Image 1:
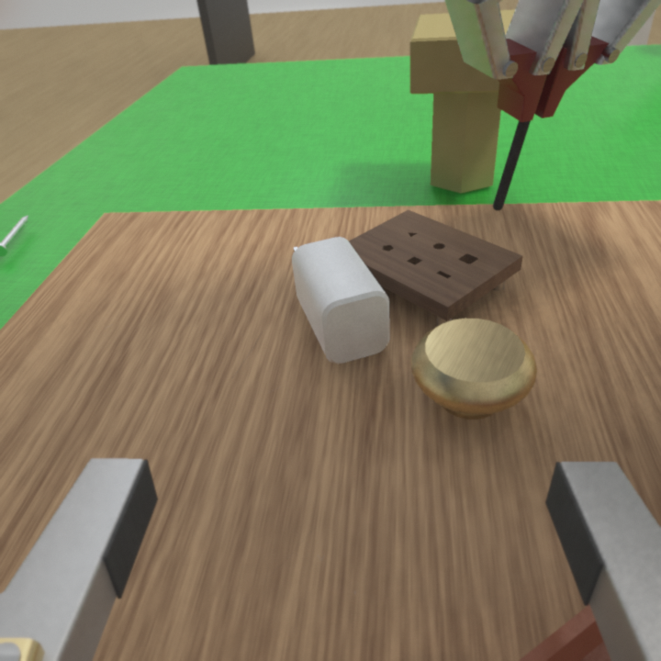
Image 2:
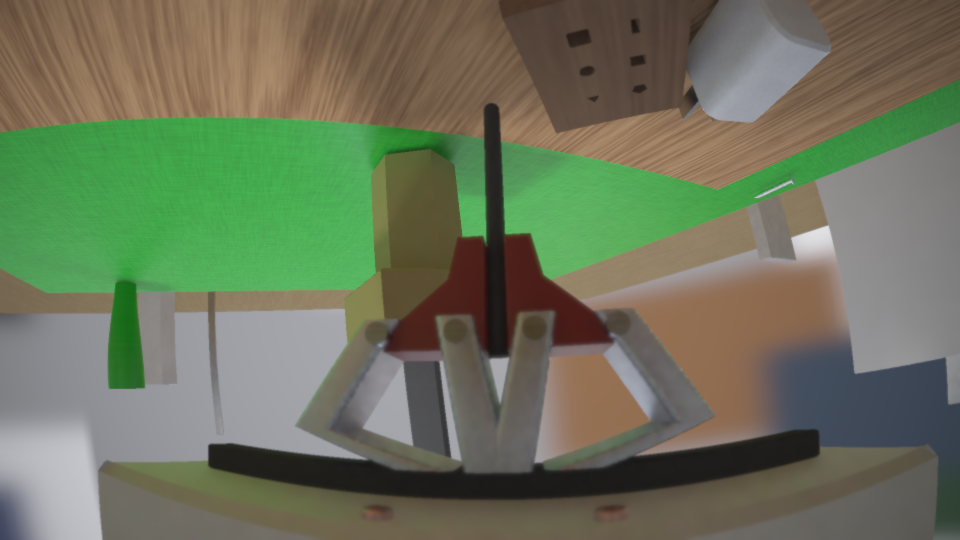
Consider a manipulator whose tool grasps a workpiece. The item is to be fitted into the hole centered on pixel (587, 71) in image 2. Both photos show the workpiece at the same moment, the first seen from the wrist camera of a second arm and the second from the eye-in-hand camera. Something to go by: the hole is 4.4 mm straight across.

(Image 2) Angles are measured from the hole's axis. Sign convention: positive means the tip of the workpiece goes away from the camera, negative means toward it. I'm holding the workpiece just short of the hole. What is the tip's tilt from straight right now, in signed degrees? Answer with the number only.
9

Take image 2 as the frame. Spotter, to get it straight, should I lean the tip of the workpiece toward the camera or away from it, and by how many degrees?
Toward the camera, 9°

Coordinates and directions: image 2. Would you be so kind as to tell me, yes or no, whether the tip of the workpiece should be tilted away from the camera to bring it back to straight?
No

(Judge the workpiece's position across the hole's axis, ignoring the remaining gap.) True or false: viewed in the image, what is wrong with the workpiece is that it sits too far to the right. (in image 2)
False

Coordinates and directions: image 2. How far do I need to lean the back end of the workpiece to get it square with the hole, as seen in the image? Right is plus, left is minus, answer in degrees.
4°
